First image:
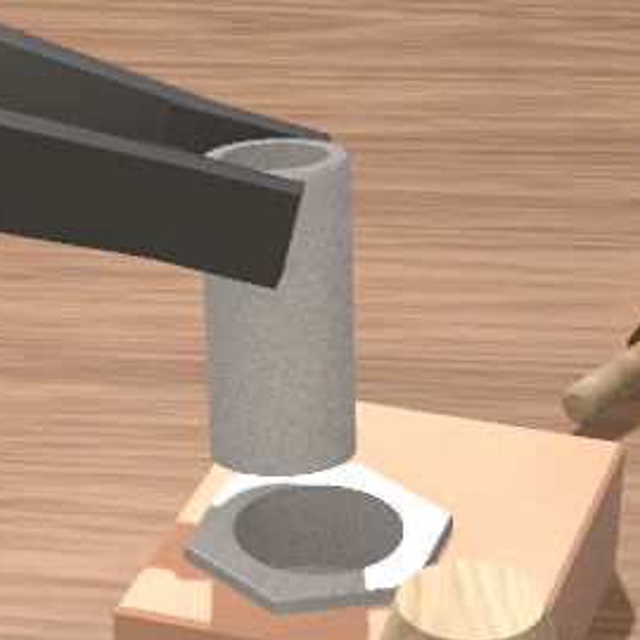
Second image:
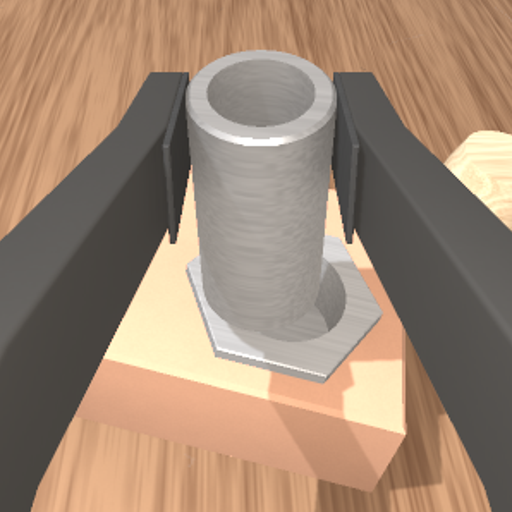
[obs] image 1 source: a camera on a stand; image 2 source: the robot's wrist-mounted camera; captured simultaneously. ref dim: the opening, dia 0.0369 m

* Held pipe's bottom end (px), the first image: (283, 450)
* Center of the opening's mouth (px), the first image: (318, 528)
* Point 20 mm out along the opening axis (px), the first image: (320, 448)
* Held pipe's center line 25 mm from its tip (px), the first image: (280, 340)
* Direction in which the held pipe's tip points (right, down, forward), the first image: [0.06, 0.91, 0.42]
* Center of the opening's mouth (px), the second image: (284, 287)
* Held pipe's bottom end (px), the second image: (261, 279)
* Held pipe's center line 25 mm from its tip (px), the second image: (261, 218)
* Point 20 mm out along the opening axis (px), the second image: (298, 241)
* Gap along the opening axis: 13.1 mm
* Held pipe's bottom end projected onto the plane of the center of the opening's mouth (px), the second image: (253, 309)
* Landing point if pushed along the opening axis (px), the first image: (282, 502)
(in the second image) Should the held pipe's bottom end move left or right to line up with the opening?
Right
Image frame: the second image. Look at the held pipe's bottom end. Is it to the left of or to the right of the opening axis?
Left
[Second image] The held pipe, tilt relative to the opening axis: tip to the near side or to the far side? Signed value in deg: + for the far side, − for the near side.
6
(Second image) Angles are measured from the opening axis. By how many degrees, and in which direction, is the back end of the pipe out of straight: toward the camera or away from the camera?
6°, toward the camera
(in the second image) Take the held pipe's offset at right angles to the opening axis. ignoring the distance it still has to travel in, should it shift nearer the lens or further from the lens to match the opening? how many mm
further from the lens, 11.1 mm
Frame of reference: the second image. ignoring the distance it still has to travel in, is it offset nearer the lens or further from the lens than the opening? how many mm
nearer the lens, 11.1 mm
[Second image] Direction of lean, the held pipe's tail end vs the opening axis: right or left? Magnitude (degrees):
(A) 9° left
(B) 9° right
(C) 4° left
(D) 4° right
A
